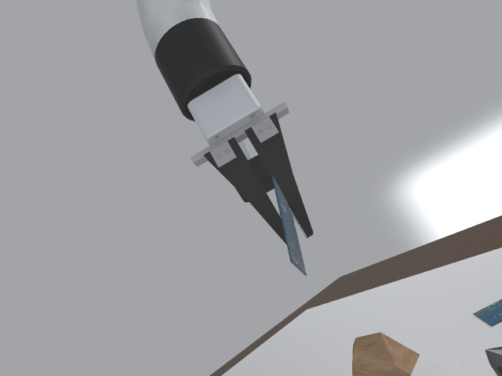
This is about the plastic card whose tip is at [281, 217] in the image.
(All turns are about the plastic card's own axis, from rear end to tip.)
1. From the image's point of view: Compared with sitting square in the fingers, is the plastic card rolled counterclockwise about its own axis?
No
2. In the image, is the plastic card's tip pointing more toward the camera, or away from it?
Toward
